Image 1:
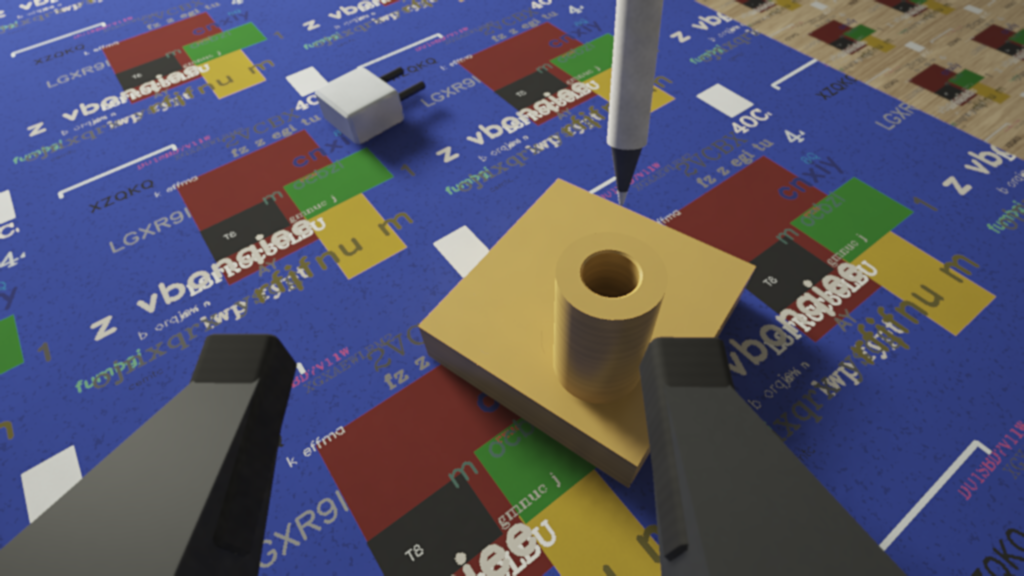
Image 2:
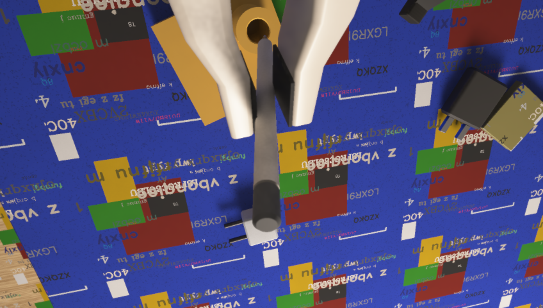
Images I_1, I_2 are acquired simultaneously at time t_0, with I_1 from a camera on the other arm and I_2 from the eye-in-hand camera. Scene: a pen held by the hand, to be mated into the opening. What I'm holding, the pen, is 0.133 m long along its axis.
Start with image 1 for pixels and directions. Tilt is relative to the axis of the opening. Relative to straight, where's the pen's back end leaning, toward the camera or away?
It's leaning away from the camera.
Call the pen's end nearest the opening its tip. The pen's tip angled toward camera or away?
toward
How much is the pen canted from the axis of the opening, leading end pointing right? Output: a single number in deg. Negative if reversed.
3.1
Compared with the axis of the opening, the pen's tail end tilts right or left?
Left
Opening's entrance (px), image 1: (611, 273)
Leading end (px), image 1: (621, 205)
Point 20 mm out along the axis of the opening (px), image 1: (619, 216)
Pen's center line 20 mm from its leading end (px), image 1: (629, 111)
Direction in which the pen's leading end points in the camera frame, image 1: [0.04, 0.80, 0.60]
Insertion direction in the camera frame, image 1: [0.05, 0.59, 0.80]
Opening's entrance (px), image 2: (258, 31)
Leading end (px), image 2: (264, 35)
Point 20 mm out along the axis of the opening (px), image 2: (263, 35)
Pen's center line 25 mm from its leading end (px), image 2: (265, 54)
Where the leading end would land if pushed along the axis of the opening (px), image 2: (258, 31)
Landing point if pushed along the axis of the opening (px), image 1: (610, 273)
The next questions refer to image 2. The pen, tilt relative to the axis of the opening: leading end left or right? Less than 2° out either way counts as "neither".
Right
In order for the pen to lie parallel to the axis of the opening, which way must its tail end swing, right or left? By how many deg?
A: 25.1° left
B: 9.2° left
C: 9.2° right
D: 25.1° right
C
